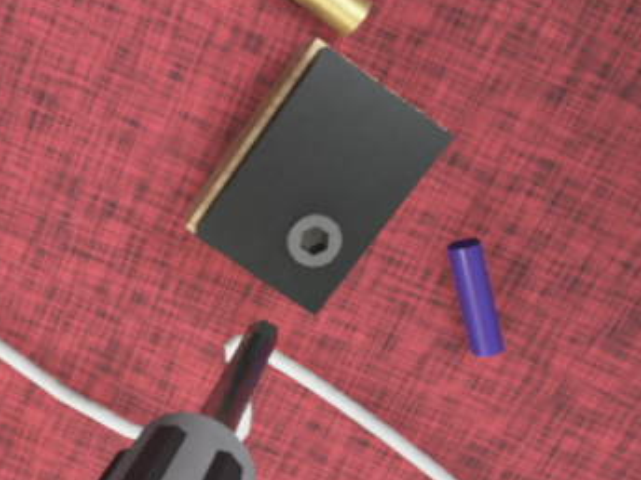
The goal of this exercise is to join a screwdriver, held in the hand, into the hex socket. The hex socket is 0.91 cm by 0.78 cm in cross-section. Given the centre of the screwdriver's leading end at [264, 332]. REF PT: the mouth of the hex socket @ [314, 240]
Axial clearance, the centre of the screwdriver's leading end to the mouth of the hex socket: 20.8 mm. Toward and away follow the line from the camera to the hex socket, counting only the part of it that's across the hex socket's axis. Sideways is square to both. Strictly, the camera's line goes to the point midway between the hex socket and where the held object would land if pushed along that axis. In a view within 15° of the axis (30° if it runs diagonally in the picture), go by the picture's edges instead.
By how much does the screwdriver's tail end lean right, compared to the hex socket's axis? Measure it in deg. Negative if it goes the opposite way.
-16
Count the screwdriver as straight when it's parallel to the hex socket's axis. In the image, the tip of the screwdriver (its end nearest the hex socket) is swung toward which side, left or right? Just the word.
right
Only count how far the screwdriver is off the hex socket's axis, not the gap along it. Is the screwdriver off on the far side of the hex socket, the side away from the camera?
Yes
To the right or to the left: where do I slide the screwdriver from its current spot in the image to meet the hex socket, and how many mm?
To the right, 22.6 mm
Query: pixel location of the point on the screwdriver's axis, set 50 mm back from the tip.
[214, 427]
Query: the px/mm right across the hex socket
3.6
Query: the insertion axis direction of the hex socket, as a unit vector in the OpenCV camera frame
[0.05, -0.24, 0.97]
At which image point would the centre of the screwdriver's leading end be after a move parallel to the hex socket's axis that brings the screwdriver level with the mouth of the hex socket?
[257, 307]
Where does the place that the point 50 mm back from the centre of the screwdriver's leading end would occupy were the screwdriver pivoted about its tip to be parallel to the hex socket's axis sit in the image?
[285, 420]
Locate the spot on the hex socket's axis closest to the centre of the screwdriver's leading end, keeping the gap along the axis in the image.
[327, 258]
